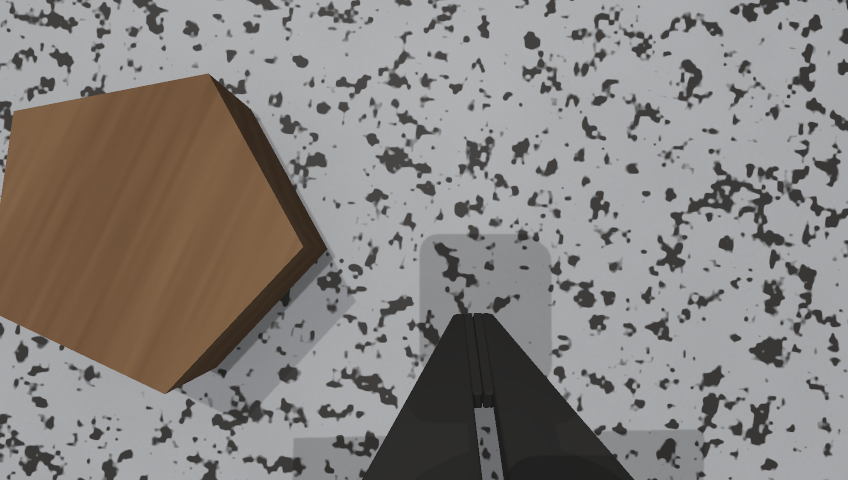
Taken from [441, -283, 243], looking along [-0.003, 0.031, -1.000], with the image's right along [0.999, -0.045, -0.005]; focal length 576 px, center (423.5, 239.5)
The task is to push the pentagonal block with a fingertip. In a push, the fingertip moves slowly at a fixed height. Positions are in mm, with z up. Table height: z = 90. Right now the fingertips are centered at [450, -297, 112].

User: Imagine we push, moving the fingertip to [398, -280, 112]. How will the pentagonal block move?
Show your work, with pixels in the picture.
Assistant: The push goes from [472, 319] to [238, 254].
In the picture, it goes mostly left.
The center of mass is at [166, 229]. Projected to the push's height, it's at [153, 228].
The push's line passes through the center of mass.
Pushing left, through the center of mass, slides it with almost no turn.
Answer: It slides along with almost no turn.
